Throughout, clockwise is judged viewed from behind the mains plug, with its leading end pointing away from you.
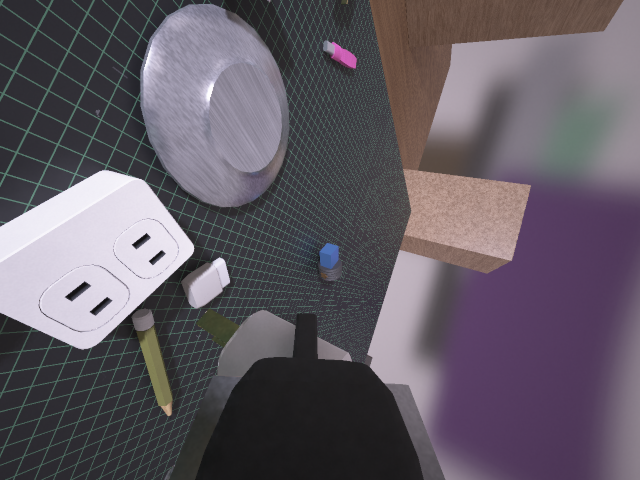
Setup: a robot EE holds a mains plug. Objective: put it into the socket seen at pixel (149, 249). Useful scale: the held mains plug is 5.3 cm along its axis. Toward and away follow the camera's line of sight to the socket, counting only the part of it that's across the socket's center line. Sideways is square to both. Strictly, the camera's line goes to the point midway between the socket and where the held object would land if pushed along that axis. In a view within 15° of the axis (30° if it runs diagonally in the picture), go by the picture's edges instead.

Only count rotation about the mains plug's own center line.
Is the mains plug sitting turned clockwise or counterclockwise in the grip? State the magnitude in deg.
27° counterclockwise
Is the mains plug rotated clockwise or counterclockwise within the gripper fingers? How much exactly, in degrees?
27° counterclockwise
